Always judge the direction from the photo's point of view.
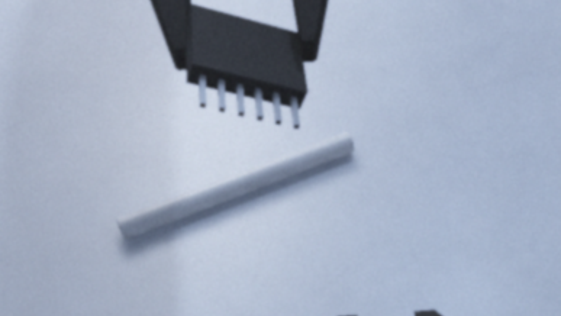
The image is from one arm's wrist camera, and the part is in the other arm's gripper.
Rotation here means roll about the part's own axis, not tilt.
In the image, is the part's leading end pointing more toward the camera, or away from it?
Toward
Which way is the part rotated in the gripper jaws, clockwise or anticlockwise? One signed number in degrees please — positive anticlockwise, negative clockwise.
-21.7
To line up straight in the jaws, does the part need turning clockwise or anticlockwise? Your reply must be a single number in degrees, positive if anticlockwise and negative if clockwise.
+21.7
